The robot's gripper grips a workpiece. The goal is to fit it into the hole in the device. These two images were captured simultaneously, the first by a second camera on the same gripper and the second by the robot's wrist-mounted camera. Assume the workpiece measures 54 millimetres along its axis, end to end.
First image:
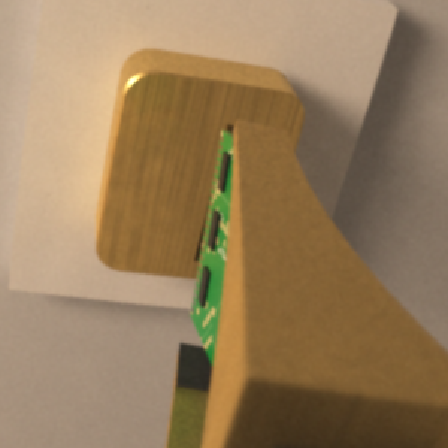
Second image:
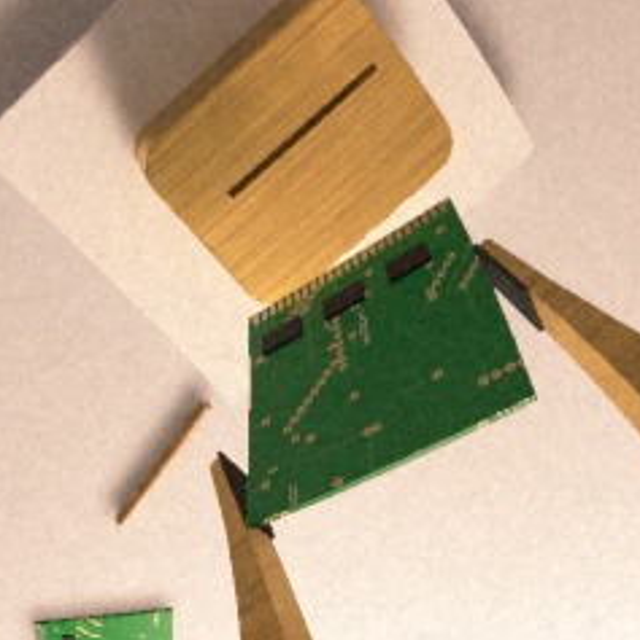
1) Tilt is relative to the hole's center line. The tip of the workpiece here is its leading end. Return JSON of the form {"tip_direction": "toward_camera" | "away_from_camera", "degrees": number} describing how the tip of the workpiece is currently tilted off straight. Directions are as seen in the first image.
{"tip_direction": "away_from_camera", "degrees": 15.9}
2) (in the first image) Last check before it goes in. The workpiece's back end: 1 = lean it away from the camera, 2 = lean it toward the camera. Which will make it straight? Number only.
1
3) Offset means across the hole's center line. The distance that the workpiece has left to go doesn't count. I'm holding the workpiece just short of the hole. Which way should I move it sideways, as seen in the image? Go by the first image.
Right.
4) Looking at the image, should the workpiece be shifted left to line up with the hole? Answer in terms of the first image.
No
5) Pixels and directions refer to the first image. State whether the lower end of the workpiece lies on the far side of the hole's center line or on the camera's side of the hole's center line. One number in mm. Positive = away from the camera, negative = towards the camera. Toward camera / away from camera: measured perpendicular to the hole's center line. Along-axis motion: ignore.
-17.5
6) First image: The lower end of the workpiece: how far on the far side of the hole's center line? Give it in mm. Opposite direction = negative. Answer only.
-17.5
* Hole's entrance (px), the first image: (213, 196)
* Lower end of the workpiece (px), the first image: (208, 225)
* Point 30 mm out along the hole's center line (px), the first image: (227, 251)
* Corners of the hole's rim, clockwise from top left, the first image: (227, 124), (234, 125), (200, 261), (193, 261)
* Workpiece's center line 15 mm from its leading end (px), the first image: (219, 242)
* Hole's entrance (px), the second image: (304, 129)
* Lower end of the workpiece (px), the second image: (348, 262)
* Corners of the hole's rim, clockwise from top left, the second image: (226, 192), (373, 62), (378, 69), (232, 199)
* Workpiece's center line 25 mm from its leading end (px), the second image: (365, 342)
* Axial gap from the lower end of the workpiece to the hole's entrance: 41.7 mm
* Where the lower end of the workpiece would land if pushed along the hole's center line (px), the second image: (284, 199)
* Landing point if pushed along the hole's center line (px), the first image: (191, 149)
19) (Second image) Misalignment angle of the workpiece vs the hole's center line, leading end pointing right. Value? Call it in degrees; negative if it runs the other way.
+11.4
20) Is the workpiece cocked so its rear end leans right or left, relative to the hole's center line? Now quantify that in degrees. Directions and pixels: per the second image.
11.4° left
